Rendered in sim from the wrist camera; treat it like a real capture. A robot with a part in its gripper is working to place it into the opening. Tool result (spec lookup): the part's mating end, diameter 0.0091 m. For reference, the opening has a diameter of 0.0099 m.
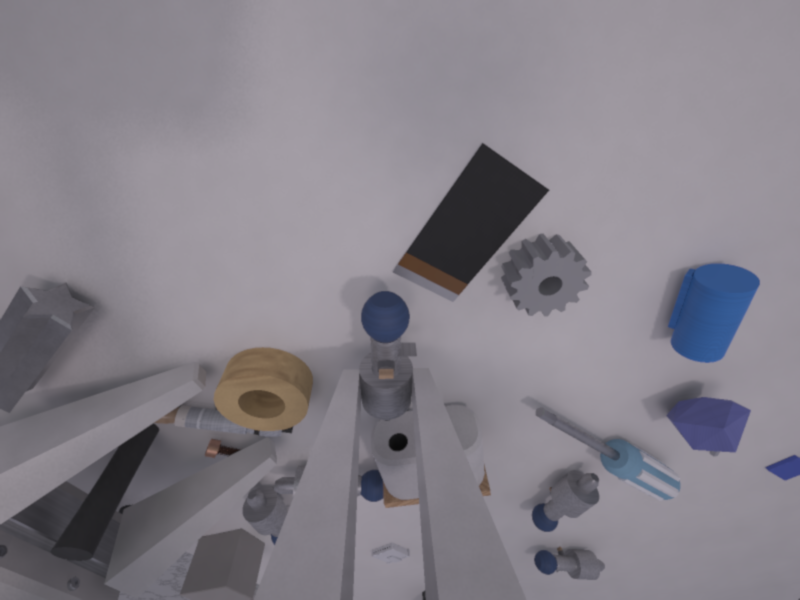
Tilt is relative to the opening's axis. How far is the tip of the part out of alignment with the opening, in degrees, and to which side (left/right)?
10 degrees, left
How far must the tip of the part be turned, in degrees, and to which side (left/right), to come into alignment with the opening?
10 degrees, right
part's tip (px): (386,415)
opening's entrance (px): (398,442)
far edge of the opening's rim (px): (395,433)
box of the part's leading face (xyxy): [380, 410, 392, 420]
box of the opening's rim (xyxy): [388, 433, 408, 451]
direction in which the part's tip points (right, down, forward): [-0.01, 0.80, 0.60]
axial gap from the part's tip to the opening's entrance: 22.2 mm
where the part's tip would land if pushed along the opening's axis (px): (395,442)
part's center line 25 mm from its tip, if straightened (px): (375,380)
